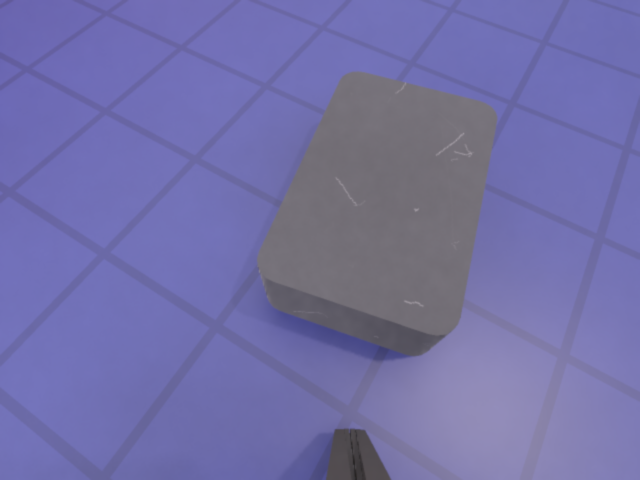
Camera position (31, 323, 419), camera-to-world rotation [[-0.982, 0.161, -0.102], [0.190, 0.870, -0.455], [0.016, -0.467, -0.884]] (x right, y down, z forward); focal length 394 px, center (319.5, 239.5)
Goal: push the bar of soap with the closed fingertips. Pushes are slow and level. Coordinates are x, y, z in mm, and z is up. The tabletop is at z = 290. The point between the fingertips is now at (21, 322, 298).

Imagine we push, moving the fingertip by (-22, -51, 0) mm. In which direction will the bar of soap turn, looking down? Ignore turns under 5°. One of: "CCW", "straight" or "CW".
straight
